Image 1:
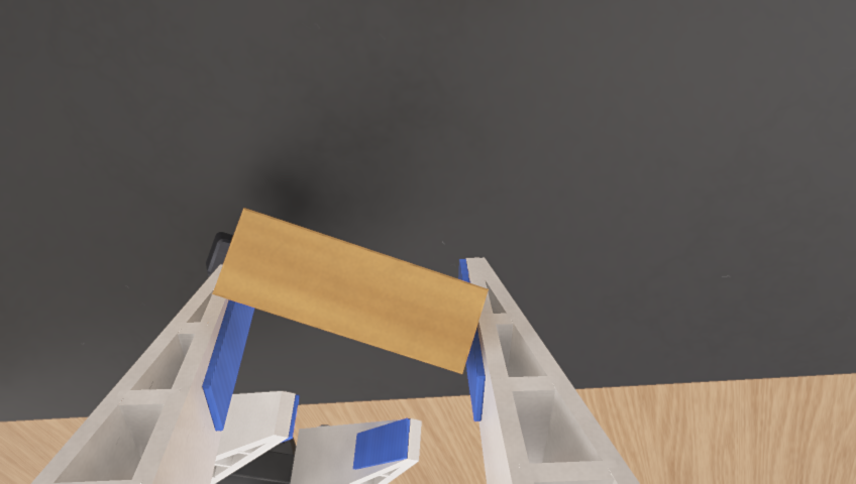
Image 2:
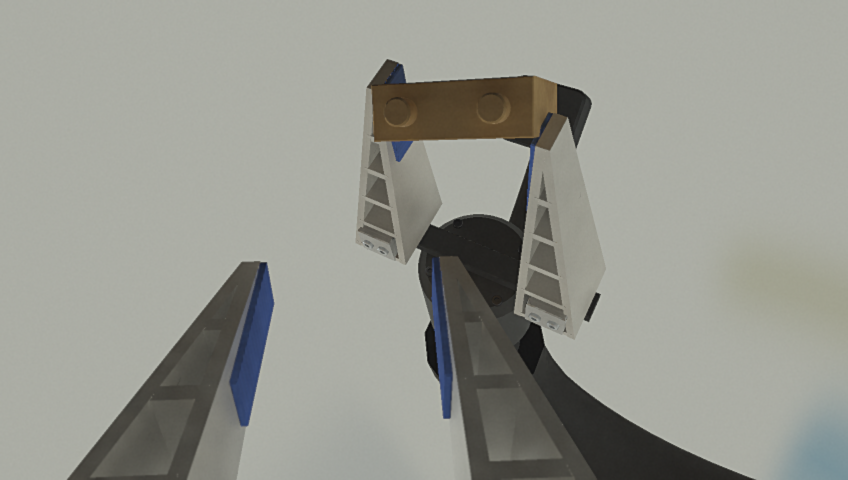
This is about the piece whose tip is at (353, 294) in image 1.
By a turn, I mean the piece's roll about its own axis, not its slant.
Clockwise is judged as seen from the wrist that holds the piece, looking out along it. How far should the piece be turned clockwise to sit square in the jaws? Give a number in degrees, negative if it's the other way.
-20

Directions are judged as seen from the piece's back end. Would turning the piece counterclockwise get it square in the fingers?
yes

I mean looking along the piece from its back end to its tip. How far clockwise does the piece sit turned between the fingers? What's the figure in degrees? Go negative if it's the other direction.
20

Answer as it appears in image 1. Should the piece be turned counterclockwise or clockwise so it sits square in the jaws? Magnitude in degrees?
20° counterclockwise

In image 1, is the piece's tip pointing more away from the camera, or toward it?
away
